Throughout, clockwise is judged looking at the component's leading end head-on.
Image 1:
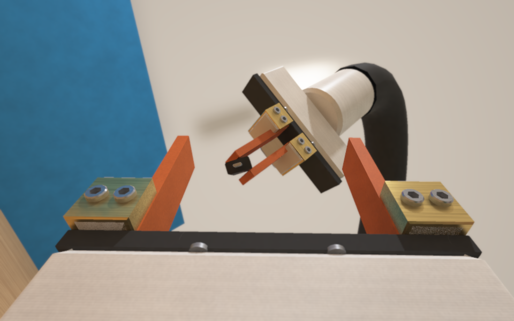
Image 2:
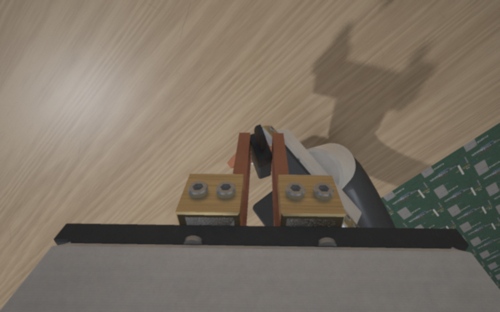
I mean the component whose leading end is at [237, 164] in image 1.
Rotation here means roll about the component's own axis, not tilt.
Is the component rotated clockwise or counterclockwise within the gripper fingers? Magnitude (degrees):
clockwise, 20°

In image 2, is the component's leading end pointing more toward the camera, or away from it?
away
